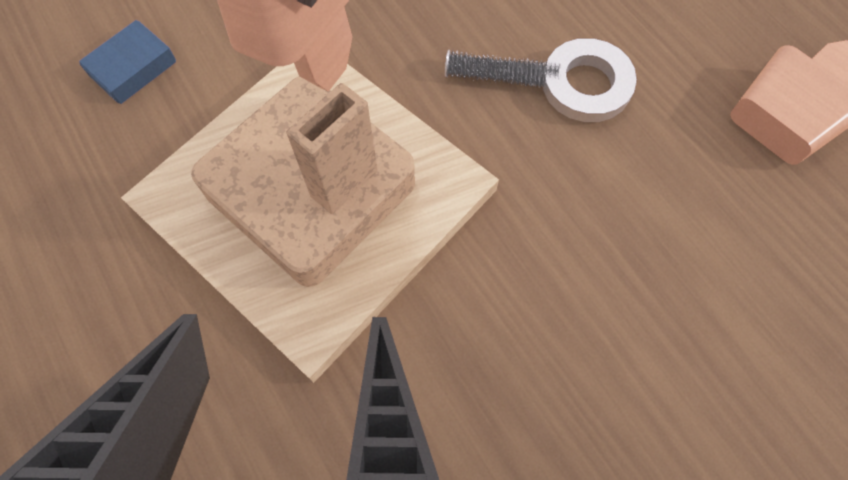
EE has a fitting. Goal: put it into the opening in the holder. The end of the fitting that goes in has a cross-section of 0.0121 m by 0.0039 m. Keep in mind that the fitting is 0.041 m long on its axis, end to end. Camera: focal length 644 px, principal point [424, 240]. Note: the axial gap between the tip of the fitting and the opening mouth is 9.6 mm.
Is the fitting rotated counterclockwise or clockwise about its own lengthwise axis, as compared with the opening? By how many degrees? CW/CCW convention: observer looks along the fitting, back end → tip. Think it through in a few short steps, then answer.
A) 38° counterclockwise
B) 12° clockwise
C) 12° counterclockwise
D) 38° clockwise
Across its tip, its midline runs from [324, 90] to [342, 67]
Matched to the opening, that would run from [321, 88] to [344, 68]
So it's rolled about 12° counterclockwise
So: C
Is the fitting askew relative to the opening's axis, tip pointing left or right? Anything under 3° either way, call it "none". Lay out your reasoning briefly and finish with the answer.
Tip at [333, 78]
10 mm back along its center line: [320, 39]
If it were straight, that would be at [325, 43]
The difference has a component of 4.3 px left
At about 5.75 px/mm, that's 4.3 / 5.75 = 0.7 mm
Its back end leans asin(0.7 / 10) = 4° that way, so its tip points right
So: right
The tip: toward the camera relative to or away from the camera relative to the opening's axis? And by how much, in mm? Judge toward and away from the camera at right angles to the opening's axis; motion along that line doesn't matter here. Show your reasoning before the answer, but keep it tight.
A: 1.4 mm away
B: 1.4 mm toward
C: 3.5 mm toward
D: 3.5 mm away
Tip at [333, 78], opening at [327, 116]
Gap along the axis ≈ 9.6 mm
Pushed straight in, it lands at [339, 107]
Its miss has a component of 6.0 px away from the camera
Scale that way ≈ 4.19 px/mm
Offset = 6.0 / 4.19 = 1.4 mm
So: A
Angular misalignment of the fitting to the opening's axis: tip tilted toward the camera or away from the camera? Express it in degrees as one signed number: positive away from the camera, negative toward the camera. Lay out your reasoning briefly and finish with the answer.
If it were straight, the fitting would be seen about 37° from end-on
It's seen about 44° from end-on
Its back end leans 44 - 37 = 7° away from the camera, so its tip points toward the camera
So: -7
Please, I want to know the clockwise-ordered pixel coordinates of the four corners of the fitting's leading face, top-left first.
[338, 65], [346, 68], [328, 91], [320, 88]
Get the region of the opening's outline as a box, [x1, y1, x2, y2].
[297, 91, 356, 142]
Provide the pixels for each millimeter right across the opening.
5.0
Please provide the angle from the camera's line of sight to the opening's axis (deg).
34°
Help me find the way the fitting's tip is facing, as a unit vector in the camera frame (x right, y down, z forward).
[0.10, 0.46, 0.88]
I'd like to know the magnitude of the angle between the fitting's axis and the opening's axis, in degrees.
8°
